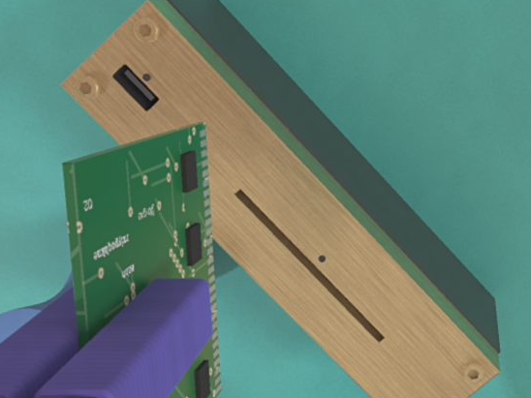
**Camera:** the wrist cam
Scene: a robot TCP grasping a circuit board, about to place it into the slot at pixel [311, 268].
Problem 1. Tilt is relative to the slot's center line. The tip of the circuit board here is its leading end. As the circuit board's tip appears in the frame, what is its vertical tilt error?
Tip tilted down
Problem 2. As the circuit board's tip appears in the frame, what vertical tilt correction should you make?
Tip tilted up
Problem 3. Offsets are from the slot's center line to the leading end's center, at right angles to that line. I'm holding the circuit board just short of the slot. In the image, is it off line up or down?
up
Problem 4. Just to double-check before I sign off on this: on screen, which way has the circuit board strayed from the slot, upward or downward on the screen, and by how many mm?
Upward, 21.2 mm
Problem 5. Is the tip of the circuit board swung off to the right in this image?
Yes.
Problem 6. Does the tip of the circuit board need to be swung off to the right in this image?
No.
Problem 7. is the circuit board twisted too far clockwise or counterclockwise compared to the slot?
clockwise
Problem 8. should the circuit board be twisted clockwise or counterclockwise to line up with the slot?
counterclockwise
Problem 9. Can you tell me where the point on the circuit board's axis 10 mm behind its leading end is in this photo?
[194, 273]
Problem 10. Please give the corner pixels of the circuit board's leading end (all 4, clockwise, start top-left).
[198, 126], [206, 126], [221, 386], [213, 386]
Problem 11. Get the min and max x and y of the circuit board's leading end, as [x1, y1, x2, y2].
[198, 126, 221, 386]
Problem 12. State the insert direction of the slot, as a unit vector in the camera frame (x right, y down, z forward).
[-0.01, -0.25, 0.97]
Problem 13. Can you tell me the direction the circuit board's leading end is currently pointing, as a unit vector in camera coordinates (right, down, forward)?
[0.02, -0.20, 0.98]
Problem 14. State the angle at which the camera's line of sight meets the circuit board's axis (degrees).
23
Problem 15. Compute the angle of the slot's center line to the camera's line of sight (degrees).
21
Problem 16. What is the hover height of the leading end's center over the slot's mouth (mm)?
58.4
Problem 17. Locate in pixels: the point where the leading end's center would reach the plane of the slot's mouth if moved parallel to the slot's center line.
[270, 194]
